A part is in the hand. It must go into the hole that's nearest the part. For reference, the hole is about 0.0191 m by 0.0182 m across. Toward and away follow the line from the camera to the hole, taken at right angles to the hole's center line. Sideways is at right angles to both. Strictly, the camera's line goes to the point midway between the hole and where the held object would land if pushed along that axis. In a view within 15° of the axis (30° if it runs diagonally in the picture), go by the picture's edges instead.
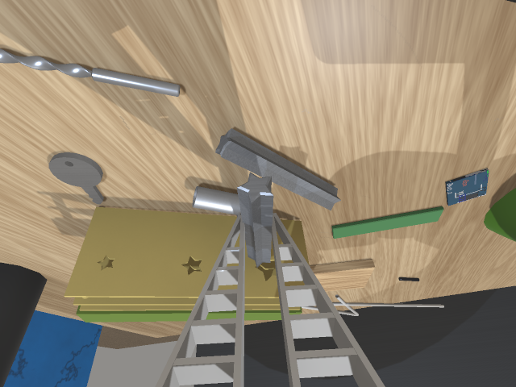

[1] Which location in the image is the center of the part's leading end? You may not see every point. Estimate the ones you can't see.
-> (260, 256)
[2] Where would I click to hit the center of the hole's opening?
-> (269, 267)
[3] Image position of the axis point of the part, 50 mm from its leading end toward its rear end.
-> (258, 223)
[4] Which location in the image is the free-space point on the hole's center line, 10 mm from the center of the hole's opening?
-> (273, 261)
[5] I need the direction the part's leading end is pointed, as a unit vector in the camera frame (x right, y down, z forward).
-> [0.02, 0.53, 0.84]
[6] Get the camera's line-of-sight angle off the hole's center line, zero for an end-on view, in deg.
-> 27°
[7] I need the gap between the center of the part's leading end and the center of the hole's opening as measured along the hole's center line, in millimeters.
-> 1.7 mm
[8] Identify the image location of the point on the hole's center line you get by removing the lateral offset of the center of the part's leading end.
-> (269, 266)
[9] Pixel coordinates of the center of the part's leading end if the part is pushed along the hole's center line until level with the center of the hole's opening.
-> (259, 257)
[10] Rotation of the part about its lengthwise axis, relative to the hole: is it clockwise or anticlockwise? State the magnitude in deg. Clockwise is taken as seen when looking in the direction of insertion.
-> 0°
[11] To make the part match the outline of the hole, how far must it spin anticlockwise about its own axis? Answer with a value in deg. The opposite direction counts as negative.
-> 0
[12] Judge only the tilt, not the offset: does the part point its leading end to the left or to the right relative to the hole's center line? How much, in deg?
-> Right, 9°
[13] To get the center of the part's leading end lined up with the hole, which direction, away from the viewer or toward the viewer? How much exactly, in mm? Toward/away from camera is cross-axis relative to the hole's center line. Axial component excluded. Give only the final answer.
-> Toward, 2.1 mm
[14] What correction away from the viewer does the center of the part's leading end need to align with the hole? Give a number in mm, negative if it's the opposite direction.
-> -2.1
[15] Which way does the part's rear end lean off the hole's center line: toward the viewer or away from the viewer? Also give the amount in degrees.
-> Toward, 12°
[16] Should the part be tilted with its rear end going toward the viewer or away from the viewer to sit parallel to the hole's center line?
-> Away
